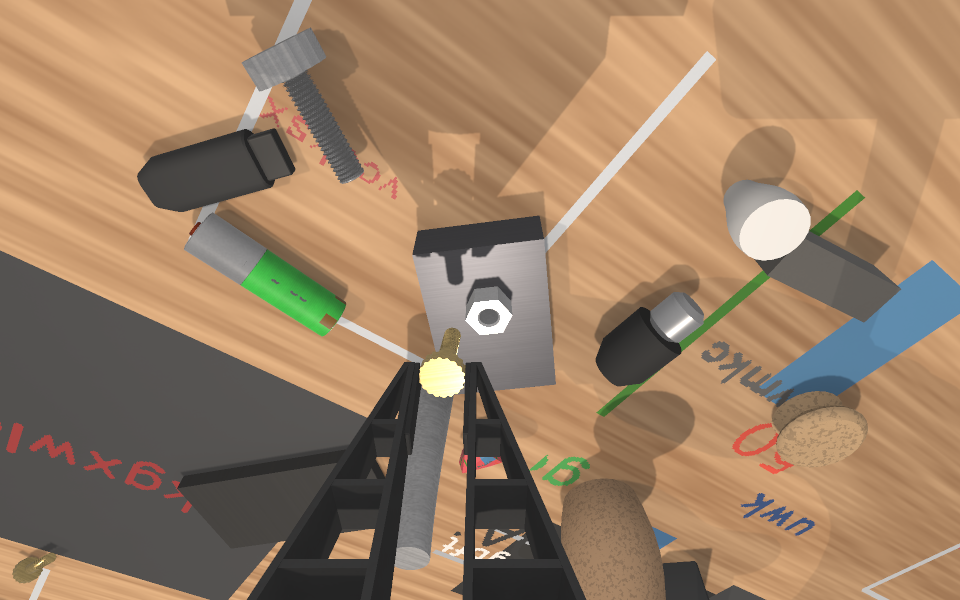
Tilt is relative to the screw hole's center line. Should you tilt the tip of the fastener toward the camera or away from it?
toward
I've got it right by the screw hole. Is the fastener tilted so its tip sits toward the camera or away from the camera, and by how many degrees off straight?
Tip away from the camera, 9°
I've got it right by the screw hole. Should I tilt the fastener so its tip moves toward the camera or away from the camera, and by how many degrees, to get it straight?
Tip toward the camera, 9°
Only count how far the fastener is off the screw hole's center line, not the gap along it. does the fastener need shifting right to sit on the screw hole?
yes
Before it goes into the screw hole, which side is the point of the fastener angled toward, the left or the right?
It's angled toward the right.
